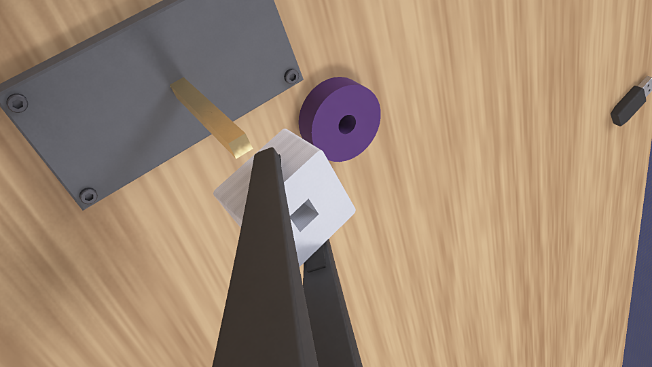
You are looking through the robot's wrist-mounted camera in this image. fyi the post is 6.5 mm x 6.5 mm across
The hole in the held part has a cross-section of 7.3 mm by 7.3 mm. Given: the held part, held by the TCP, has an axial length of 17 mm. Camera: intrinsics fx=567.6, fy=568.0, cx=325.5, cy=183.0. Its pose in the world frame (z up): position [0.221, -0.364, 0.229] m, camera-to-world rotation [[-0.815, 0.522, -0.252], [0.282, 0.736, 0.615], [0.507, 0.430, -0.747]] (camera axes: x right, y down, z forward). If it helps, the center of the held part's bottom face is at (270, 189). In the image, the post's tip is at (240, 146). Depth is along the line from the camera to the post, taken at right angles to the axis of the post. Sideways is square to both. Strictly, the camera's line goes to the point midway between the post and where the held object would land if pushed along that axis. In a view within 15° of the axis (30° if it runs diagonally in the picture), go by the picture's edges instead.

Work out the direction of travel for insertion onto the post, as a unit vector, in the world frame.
[0.00, 0.00, -1.00]

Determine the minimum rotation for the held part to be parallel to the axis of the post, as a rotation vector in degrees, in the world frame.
[2, 6, 0]

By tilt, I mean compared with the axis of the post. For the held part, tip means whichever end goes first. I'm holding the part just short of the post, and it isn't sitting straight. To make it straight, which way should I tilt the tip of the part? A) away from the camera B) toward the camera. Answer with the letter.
A

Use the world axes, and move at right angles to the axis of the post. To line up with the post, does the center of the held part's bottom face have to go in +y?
no

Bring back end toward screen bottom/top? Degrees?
Toward screen bottom, 5°

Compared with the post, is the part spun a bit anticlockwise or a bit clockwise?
anticlockwise

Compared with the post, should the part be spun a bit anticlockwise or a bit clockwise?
clockwise

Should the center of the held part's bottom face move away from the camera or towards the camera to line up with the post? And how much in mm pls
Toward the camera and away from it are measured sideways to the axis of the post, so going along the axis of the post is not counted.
2 mm towards

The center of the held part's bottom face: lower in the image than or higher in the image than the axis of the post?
lower

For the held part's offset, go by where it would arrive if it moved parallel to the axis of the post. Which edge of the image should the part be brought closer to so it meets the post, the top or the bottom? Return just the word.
top

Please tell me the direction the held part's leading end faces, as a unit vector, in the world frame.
[0.10, -0.04, -0.99]

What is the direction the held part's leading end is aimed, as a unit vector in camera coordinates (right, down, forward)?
[-0.60, -0.40, 0.69]

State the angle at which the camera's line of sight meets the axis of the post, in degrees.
33

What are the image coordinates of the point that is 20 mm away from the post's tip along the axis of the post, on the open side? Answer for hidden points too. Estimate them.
(267, 171)

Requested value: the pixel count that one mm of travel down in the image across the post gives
3.1

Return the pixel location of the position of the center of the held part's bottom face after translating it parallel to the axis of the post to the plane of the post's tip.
(238, 157)
